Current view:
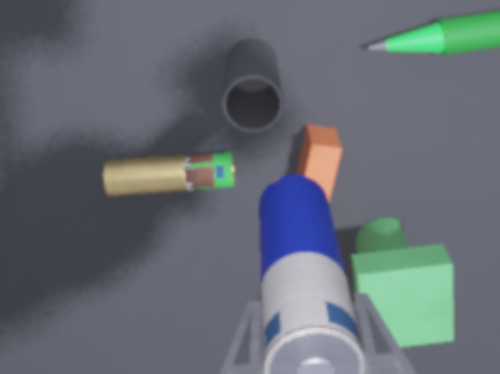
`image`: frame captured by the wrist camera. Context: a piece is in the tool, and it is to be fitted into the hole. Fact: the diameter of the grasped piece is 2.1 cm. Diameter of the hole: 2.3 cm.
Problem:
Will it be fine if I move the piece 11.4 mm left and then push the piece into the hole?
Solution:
Yes. It's already straight, so go ahead.
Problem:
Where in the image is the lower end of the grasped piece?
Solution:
(293, 205)
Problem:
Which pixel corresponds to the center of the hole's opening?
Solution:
(253, 104)
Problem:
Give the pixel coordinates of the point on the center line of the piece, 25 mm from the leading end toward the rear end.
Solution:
(299, 250)
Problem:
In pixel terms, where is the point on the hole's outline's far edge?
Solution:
(255, 129)
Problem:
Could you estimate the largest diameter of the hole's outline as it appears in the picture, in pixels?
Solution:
54
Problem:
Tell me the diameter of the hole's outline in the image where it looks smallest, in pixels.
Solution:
51
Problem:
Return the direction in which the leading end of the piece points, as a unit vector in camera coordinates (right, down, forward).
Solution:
[-0.04, -0.37, 0.93]
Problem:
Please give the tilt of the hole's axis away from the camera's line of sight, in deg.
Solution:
21
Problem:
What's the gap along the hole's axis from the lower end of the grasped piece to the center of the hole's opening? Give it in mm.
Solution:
88.1 mm
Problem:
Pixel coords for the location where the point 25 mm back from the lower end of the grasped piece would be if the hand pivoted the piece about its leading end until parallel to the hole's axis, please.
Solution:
(299, 250)
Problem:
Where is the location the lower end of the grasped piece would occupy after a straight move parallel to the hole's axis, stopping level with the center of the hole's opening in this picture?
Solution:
(280, 103)
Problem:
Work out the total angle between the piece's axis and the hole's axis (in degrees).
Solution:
0
